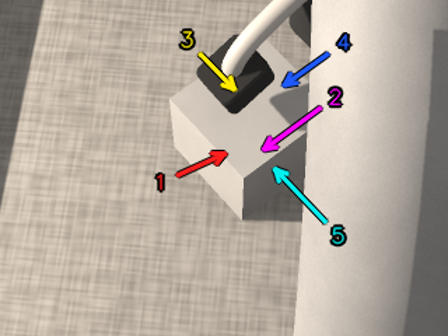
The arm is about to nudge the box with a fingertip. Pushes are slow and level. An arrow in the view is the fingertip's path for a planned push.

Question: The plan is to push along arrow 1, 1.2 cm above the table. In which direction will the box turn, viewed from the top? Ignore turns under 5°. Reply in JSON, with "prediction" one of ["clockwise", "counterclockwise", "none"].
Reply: {"prediction": "none"}
